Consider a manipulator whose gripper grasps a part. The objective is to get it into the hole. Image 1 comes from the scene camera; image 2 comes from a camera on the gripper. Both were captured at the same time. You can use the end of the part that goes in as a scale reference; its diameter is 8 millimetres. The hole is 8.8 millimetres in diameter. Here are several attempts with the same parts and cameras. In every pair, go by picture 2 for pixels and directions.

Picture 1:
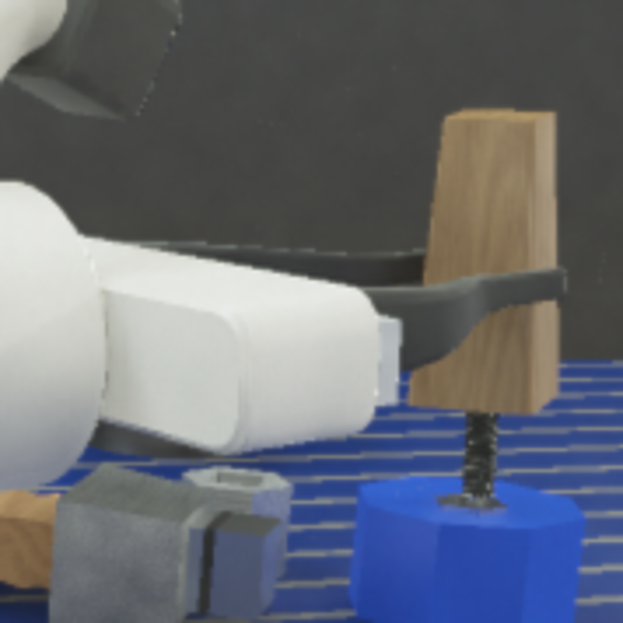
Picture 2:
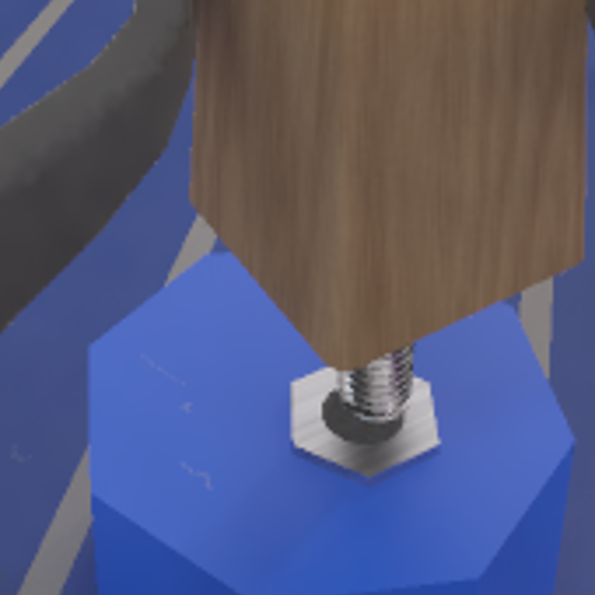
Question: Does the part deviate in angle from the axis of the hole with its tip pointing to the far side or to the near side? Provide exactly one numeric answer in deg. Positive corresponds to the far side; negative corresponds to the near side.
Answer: +3

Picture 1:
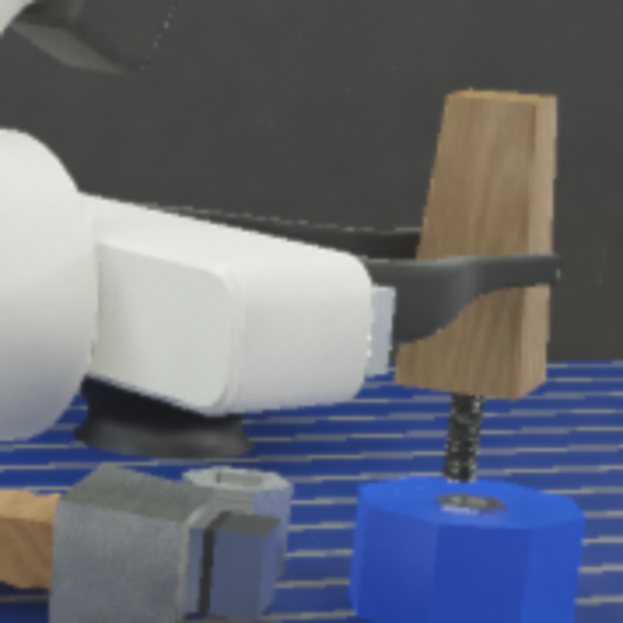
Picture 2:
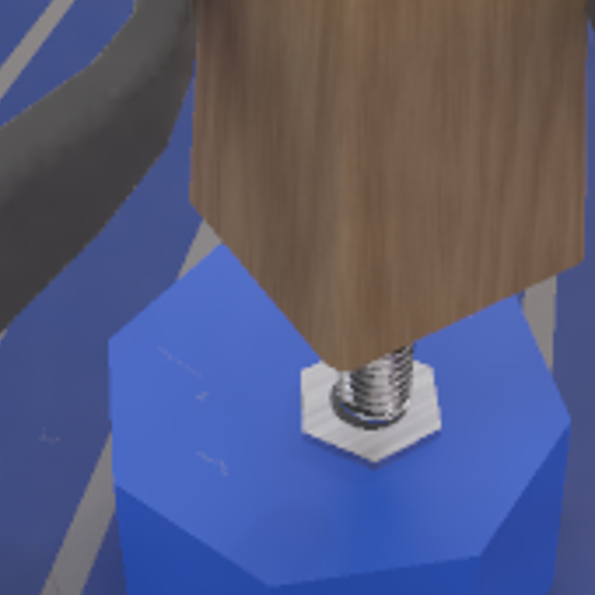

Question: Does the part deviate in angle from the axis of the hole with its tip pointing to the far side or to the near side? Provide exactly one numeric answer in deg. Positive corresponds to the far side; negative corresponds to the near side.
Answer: 0

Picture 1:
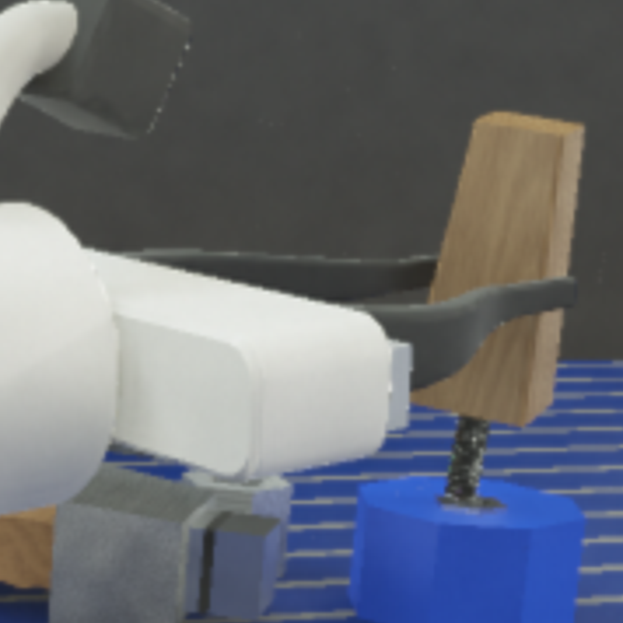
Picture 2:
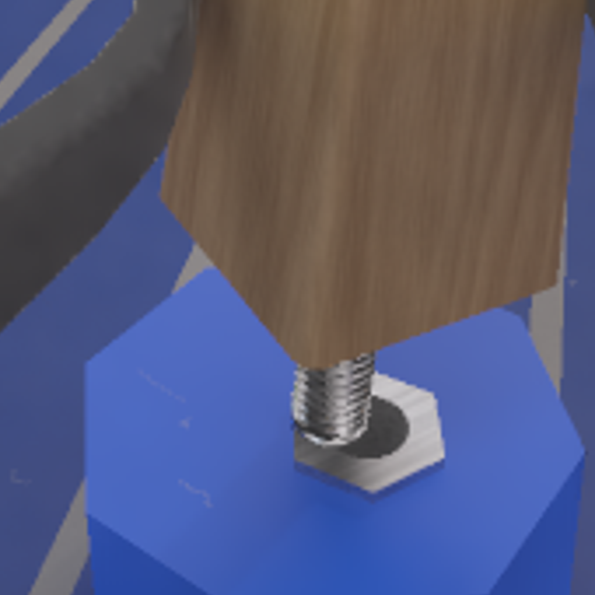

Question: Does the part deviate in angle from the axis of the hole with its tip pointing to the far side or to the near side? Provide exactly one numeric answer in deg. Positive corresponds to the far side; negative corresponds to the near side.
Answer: 0

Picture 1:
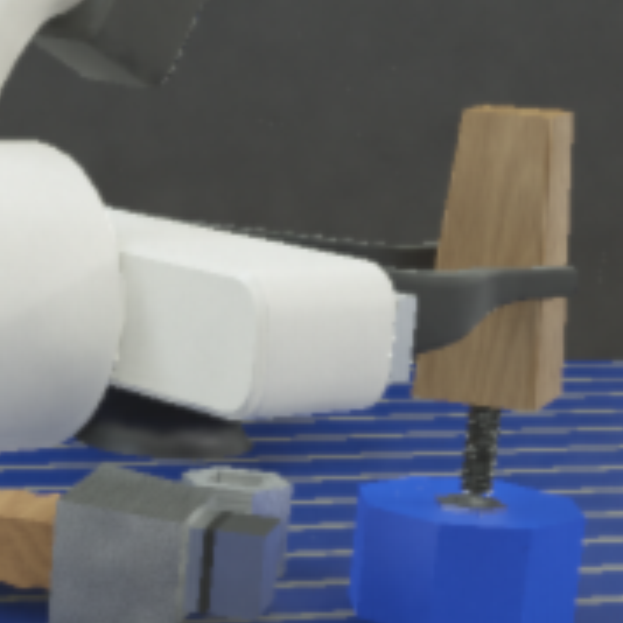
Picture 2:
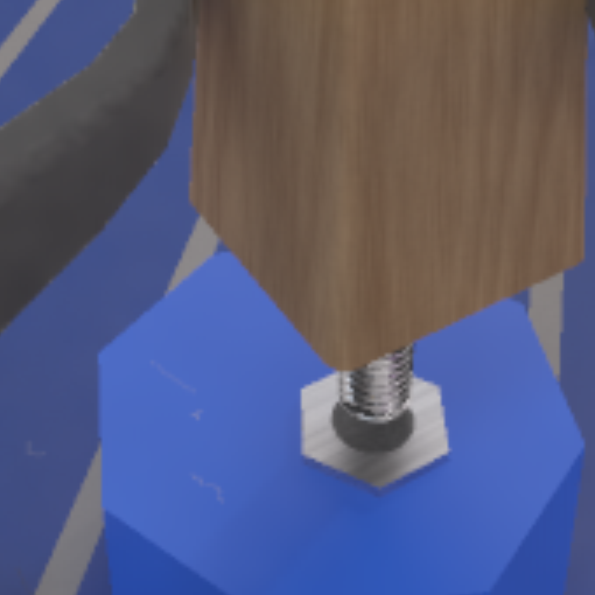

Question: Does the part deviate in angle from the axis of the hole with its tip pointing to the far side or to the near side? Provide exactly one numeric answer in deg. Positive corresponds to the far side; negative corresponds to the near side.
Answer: 0
